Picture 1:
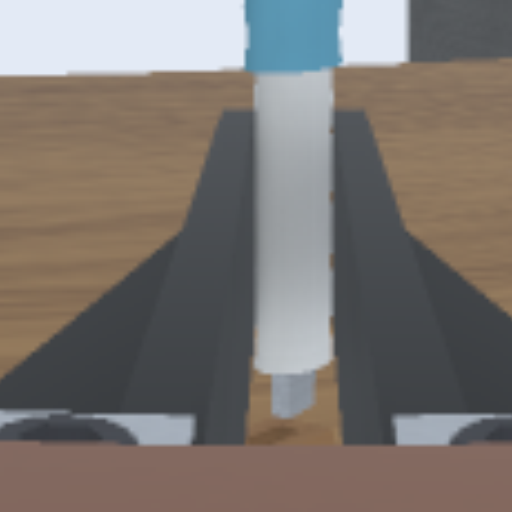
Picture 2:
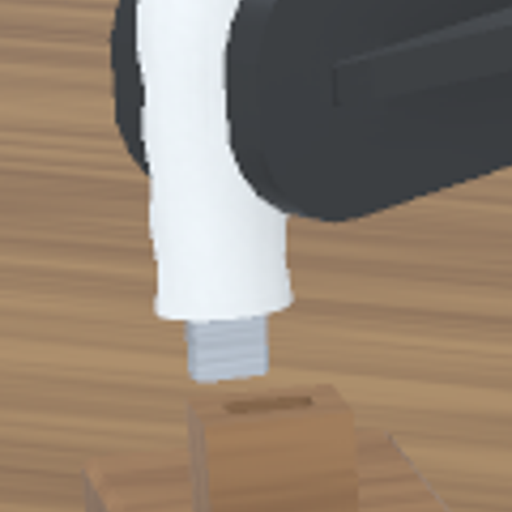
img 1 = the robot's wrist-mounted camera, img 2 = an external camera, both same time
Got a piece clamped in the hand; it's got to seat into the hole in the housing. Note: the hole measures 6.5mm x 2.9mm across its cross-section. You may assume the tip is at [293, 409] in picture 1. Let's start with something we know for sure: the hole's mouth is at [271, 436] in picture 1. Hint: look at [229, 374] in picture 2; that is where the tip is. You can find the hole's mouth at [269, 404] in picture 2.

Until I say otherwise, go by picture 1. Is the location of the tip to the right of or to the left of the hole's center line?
right
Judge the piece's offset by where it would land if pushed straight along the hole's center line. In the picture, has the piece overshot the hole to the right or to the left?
It has overshot to the right.
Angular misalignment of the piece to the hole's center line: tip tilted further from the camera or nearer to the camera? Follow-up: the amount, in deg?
0.0°
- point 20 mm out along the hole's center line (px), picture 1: [270, 243]
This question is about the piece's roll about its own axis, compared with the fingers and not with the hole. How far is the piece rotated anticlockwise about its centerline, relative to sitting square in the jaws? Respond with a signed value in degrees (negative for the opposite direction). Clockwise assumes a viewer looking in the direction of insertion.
-30.4
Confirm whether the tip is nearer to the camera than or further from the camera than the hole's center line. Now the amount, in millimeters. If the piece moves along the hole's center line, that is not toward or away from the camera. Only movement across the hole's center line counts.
further, 2 mm
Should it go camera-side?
Yes.
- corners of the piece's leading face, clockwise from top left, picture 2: [187, 376], [261, 366], [271, 373], [196, 383]
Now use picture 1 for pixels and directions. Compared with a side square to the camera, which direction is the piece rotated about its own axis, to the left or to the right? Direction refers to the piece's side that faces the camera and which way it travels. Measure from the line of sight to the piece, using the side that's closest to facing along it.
left
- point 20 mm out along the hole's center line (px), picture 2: [251, 137]
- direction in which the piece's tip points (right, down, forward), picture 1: [0.00, 1.00, 0.00]
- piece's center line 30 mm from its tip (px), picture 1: [293, 116]
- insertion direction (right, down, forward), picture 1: [0.00, 1.00, 0.00]
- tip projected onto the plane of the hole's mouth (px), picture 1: [293, 431]
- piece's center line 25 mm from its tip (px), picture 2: [206, 37]
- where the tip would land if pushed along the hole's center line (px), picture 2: [231, 404]
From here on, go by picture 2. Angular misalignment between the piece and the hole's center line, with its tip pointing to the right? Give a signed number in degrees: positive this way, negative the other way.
0.0
